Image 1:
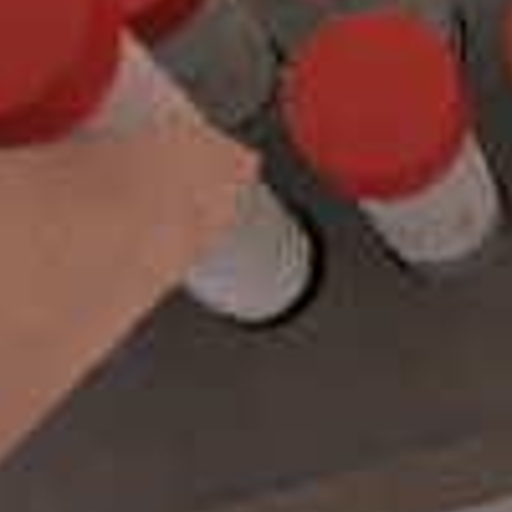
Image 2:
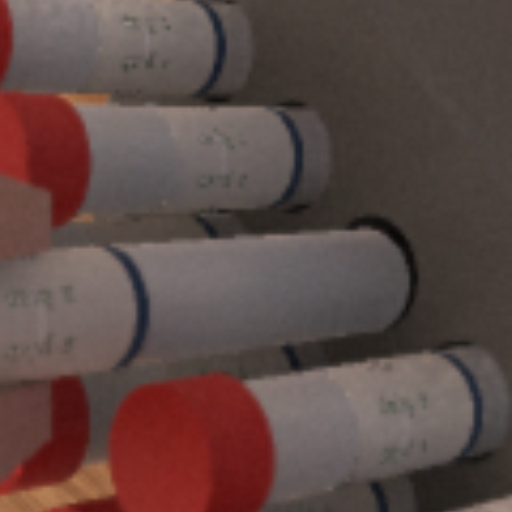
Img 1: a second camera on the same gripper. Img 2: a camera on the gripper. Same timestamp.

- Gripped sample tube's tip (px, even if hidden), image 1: (254, 263)
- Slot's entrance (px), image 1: (262, 263)
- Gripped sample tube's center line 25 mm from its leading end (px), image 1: (189, 203)
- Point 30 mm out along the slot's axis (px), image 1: (183, 190)
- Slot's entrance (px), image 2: (372, 273)
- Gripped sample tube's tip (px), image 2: (374, 279)
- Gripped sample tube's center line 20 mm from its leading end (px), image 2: (244, 293)
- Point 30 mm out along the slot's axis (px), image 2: (169, 293)
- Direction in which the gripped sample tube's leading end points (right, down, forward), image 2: [0.66, 0.00, 0.75]
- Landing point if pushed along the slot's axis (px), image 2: (375, 279)
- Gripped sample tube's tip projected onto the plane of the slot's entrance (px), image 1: (254, 263)
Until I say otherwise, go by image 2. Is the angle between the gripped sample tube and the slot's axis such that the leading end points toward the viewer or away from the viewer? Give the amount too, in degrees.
0°
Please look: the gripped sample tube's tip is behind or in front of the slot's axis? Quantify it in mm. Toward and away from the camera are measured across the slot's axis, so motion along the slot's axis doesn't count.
0 mm
